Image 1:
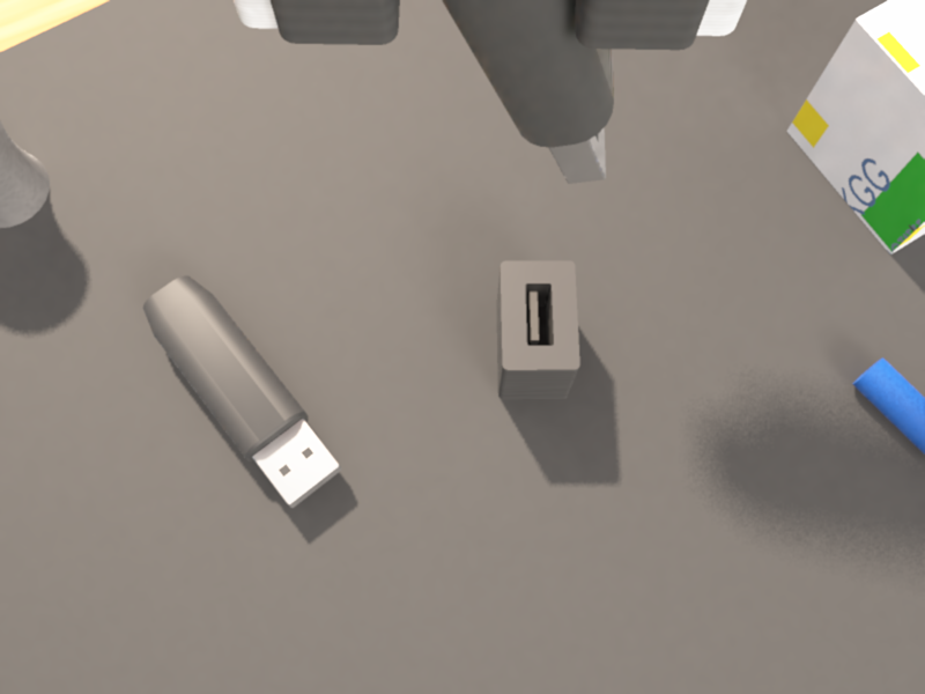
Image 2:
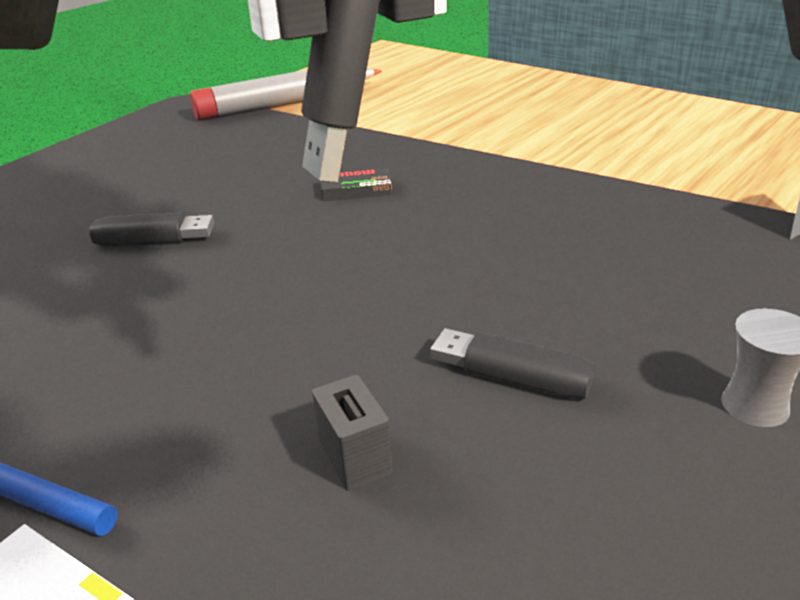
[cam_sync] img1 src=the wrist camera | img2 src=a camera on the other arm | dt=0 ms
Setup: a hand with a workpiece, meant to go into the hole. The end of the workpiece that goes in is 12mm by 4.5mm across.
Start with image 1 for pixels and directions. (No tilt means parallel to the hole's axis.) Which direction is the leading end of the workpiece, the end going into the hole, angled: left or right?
right
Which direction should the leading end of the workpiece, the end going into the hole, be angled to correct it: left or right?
left
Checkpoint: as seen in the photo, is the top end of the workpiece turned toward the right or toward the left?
left
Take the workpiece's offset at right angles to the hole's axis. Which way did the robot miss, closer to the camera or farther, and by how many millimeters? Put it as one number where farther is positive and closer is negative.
-2.8 mm
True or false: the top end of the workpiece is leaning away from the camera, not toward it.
False
